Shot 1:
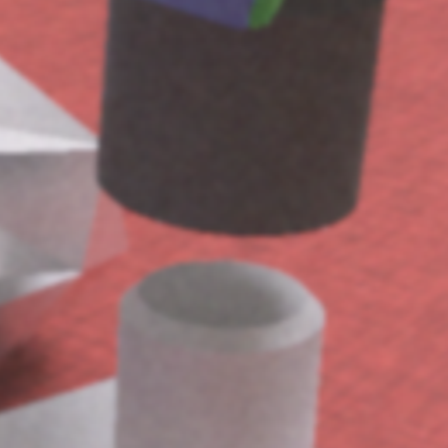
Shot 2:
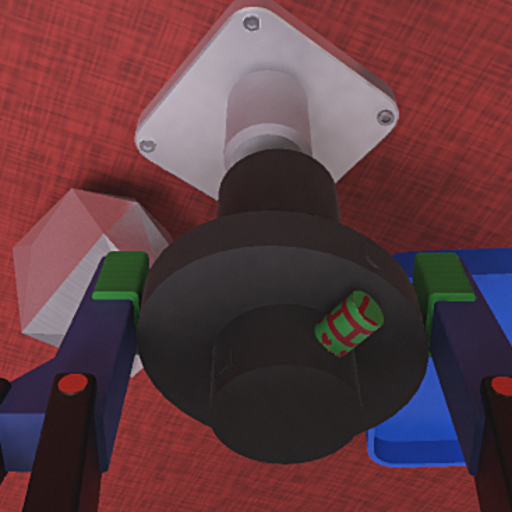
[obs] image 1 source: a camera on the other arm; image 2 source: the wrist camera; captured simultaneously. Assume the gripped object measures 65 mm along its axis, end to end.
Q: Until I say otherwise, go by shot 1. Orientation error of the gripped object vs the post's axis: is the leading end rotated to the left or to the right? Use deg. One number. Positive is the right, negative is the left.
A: -2.4

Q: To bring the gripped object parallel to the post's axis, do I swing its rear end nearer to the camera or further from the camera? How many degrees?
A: Further, 0.6 degrees

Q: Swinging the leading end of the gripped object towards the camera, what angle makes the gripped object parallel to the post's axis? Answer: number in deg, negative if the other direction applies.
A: 0.6

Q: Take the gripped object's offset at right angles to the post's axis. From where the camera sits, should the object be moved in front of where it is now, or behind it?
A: behind

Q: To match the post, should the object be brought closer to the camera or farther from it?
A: Farther
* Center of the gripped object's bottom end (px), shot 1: [226, 186]
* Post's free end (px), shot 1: [222, 292]
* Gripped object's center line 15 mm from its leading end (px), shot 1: [240, 55]
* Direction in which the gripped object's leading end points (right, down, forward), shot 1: [-0.09, 0.88, 0.47]
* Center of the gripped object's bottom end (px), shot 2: [277, 197]
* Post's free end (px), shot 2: [268, 165]
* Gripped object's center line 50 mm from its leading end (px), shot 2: [283, 352]
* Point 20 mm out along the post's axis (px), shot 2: [269, 214]
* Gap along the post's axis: 1.37 cm
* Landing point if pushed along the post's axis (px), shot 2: [276, 164]
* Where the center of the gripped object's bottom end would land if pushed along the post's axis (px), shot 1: [219, 300]
